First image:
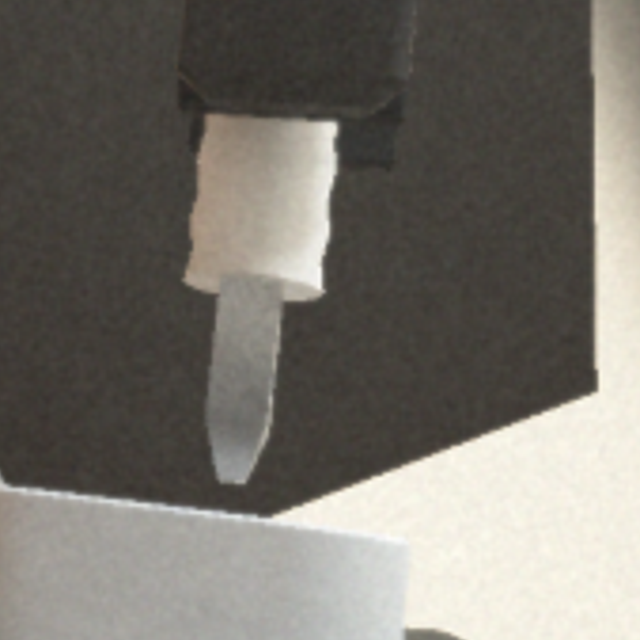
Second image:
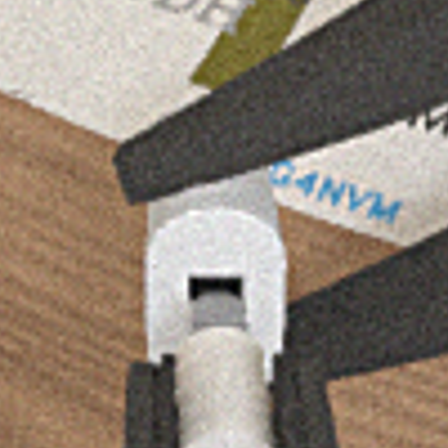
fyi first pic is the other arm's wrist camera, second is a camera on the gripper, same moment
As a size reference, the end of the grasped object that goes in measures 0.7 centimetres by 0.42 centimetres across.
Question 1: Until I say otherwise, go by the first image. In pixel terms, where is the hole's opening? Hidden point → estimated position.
[227, 518]

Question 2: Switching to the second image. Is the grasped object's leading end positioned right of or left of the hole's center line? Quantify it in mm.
0.0 mm

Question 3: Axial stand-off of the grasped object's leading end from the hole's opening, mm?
2.7 mm

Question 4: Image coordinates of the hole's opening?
[216, 289]

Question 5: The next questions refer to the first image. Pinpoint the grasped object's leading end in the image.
[231, 481]

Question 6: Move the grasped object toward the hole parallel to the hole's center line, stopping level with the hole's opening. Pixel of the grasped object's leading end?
[227, 518]

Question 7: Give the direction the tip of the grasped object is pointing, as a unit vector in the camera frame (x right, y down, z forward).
[-0.13, 0.98, -0.13]

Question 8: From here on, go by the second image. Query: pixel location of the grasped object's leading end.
[216, 299]

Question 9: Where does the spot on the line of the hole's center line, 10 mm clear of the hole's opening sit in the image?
[218, 329]

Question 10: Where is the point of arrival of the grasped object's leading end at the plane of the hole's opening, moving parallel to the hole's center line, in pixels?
[216, 289]

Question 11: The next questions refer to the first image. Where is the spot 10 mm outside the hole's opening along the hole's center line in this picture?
[242, 379]

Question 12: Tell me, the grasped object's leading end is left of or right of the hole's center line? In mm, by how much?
0.0 mm

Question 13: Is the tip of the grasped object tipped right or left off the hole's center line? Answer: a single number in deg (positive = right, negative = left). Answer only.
0
